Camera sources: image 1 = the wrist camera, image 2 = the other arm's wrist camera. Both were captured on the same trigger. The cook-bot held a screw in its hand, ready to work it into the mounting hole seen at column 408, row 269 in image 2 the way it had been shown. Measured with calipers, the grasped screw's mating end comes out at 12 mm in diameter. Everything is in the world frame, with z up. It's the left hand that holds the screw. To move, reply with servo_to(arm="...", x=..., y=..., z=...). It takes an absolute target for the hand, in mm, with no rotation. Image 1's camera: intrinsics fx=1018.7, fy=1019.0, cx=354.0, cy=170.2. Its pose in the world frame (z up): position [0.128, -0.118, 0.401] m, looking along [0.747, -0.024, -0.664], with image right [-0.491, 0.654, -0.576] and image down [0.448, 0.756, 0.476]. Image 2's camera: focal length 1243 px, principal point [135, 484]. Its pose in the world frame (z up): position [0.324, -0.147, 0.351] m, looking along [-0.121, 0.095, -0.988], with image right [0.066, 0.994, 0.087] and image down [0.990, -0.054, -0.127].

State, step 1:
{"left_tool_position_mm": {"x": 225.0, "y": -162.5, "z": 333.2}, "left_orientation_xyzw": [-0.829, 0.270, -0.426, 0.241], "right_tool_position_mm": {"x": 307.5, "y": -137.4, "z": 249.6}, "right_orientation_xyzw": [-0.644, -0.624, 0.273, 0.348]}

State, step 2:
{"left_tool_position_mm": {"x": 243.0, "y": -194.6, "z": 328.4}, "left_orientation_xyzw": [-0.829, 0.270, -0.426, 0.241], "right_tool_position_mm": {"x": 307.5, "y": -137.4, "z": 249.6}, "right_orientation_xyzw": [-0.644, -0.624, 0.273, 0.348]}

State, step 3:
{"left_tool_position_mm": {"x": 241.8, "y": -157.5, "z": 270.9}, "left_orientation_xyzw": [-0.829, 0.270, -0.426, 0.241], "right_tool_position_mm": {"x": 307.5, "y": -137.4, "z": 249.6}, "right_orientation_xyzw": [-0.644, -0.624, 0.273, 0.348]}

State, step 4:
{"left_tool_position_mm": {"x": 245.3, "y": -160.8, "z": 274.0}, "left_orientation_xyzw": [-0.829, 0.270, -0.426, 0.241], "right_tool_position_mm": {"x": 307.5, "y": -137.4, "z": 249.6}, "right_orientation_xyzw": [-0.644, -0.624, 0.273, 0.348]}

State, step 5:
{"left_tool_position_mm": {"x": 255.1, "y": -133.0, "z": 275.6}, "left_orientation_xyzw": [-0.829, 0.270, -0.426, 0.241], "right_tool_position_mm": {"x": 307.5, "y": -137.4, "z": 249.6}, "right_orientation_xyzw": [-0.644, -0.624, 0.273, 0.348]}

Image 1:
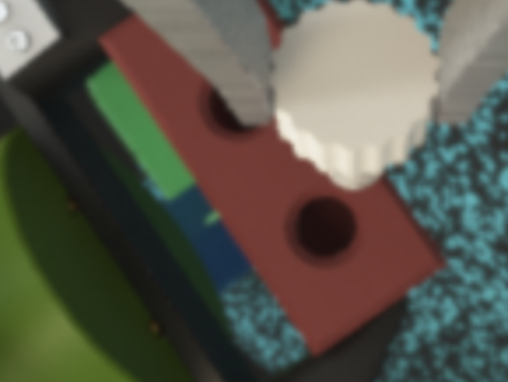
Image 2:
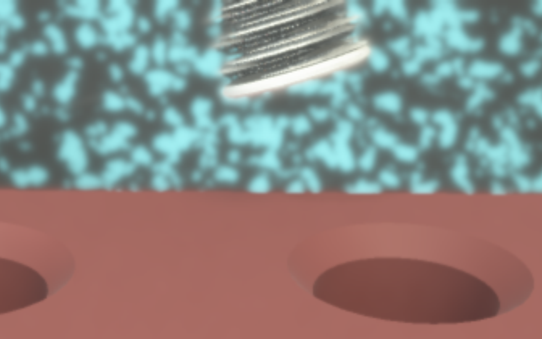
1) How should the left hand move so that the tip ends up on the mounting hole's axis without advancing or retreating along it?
servo_to(arm="left", x=264.0, y=-126.9, z=285.8)

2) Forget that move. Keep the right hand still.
servo_to(arm="right", x=307.5, y=-137.4, z=249.6)
